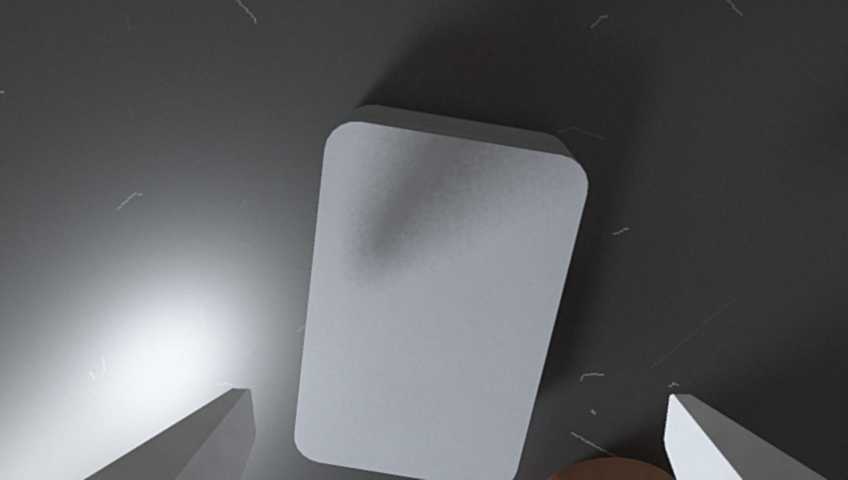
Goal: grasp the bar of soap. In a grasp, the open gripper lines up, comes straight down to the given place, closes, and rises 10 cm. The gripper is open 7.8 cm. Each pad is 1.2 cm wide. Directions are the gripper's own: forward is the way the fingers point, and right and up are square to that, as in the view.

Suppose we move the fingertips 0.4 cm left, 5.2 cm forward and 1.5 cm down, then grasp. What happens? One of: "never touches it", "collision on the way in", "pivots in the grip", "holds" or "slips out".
holds

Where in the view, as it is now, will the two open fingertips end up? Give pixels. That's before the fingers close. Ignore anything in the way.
(299, 347) and (585, 351)

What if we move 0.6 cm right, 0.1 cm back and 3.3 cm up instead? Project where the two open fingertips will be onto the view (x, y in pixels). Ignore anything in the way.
(266, 252) and (727, 254)
